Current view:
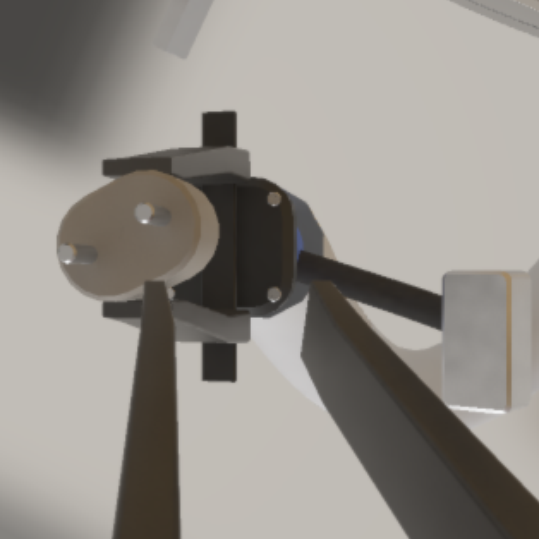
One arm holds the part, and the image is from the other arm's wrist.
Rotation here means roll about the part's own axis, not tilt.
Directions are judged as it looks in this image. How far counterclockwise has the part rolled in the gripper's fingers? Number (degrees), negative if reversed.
26
